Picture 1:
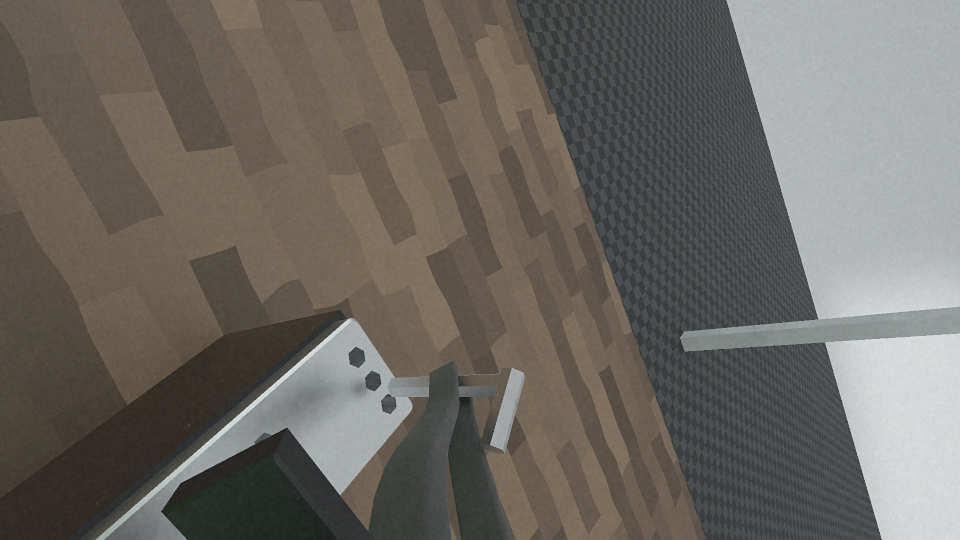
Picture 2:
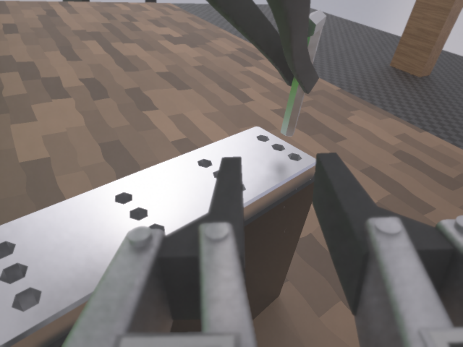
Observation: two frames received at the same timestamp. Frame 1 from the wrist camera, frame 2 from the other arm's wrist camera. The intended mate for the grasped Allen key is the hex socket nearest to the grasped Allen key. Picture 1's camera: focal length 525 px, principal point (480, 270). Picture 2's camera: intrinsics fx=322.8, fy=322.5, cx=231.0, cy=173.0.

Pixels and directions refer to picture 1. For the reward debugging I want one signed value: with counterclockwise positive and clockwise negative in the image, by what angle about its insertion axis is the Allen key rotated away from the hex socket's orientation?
23°
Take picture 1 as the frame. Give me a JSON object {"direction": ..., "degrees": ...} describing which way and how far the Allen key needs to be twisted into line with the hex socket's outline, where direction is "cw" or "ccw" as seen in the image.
{"direction": "cw", "degrees": 23}
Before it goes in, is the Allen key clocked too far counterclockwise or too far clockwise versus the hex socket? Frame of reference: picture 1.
counterclockwise
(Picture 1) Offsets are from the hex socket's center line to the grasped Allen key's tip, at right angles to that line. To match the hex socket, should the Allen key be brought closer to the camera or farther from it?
Closer
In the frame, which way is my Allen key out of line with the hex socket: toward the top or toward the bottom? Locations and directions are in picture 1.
bottom
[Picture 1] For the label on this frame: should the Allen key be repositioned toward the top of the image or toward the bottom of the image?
Top
